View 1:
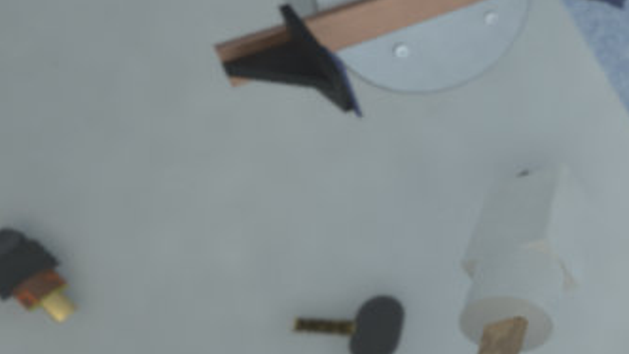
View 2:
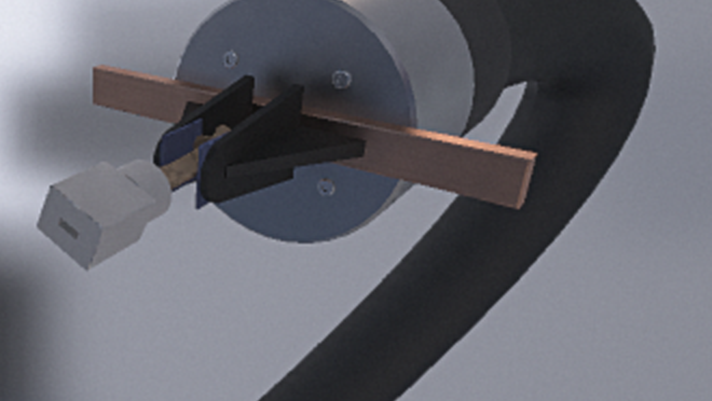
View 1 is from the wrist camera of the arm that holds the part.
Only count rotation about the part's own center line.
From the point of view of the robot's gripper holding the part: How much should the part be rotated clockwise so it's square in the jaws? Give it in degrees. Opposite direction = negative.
22

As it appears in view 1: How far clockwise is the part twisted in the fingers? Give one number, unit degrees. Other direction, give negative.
-22

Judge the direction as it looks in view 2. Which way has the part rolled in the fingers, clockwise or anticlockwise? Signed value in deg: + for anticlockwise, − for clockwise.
-22
